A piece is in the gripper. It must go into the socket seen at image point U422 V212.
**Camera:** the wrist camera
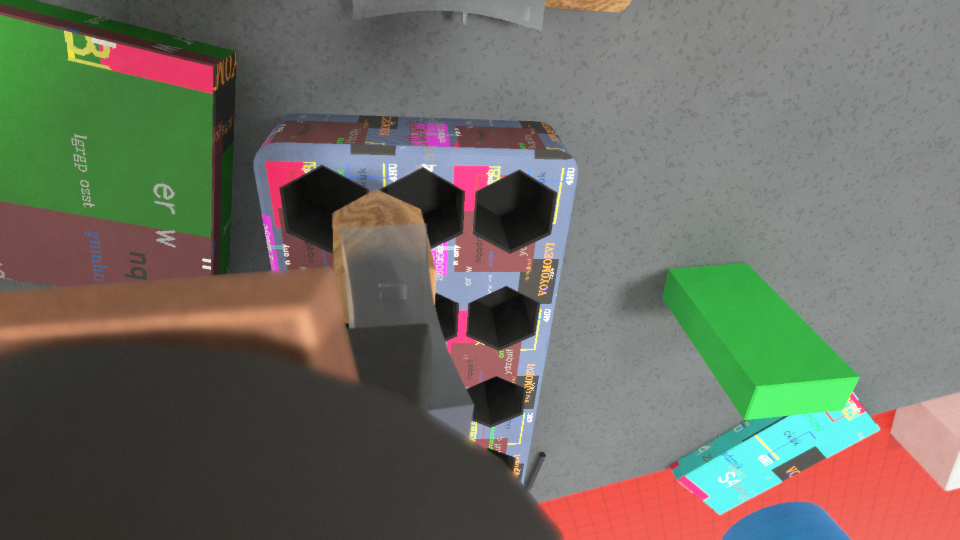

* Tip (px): (377, 229)
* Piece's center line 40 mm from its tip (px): (390, 321)
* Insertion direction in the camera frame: [-0.10, -0.54, 0.84]
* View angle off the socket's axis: 26.5°
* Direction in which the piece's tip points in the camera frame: [-0.22, -0.62, 0.75]
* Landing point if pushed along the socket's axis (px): (380, 209)
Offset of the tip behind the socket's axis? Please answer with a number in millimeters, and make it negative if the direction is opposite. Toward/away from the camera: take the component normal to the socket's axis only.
-0.1
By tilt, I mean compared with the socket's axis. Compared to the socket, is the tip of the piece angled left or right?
Left.
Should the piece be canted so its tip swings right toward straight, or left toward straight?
Right
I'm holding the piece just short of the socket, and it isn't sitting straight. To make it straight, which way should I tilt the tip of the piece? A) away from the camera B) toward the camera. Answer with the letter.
A
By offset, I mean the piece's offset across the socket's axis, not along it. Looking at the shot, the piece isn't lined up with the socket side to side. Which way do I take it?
Right
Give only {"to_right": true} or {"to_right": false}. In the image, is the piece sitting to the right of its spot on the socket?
{"to_right": false}
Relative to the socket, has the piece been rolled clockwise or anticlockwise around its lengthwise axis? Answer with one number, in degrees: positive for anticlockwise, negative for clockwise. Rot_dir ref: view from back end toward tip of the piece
-0.4
